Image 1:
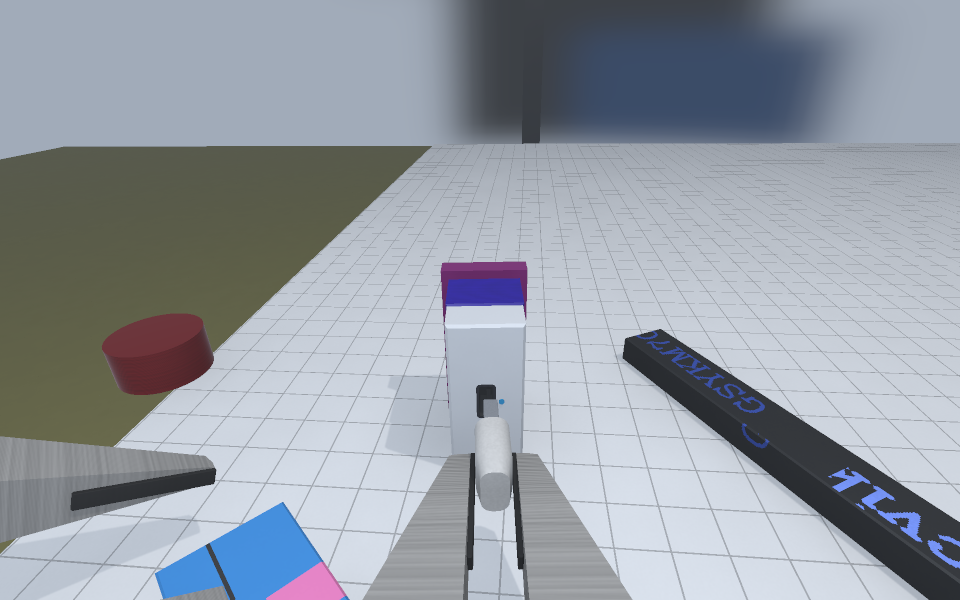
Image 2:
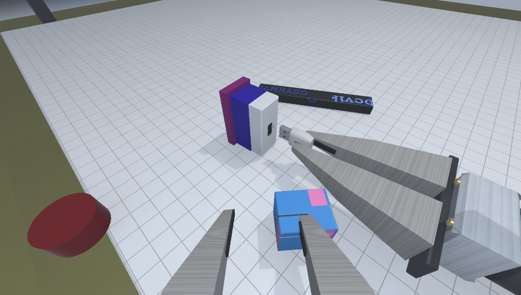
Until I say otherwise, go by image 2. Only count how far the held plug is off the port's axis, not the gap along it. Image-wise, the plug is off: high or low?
High
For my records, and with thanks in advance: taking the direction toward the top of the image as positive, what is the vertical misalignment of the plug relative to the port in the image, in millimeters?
+3.5 mm
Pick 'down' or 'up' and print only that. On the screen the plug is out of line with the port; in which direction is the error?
up
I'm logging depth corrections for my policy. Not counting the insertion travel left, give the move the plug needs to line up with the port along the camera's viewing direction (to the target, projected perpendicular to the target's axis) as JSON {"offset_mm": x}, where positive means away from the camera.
{"offset_mm": 1.8}
